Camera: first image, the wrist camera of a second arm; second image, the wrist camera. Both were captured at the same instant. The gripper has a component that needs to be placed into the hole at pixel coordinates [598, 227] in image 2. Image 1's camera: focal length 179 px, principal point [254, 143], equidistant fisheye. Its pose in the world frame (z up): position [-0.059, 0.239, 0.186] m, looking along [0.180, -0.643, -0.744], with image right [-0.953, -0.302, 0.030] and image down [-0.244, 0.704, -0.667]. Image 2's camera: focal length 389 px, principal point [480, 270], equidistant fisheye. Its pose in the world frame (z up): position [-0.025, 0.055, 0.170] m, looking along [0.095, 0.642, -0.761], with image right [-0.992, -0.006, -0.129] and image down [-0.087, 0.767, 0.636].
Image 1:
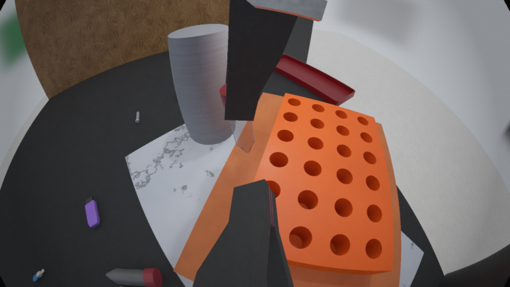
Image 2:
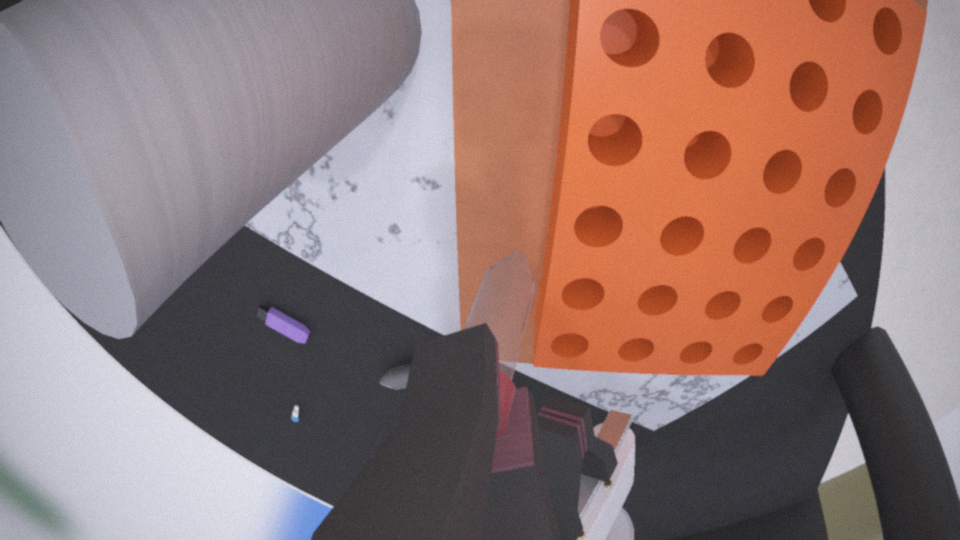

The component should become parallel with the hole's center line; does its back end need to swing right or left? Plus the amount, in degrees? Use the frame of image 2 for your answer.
8° right

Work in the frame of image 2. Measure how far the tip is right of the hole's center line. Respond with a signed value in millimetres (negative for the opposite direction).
-30.3

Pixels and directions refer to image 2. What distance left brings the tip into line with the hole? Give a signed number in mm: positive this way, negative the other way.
-30.3

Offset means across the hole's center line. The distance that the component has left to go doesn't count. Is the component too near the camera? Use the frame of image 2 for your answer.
No

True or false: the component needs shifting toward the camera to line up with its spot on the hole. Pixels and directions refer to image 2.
True

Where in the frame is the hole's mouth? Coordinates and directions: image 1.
[278, 159]

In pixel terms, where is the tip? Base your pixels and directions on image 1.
[247, 151]

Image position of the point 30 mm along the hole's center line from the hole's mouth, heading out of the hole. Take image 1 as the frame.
[283, 138]

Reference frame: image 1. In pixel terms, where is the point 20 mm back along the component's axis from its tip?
[244, 136]

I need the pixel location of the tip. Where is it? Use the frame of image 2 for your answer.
[518, 254]

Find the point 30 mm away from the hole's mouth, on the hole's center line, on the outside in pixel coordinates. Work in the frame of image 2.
[609, 280]

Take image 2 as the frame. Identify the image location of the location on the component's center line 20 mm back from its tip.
[506, 292]

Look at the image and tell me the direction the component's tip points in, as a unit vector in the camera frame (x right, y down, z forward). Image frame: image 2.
[0.26, -0.64, 0.72]

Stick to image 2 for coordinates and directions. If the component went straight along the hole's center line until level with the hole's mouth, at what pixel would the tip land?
[519, 238]

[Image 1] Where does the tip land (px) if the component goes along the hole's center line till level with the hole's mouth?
[247, 158]

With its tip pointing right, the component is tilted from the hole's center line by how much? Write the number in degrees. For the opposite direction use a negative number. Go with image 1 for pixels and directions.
+8
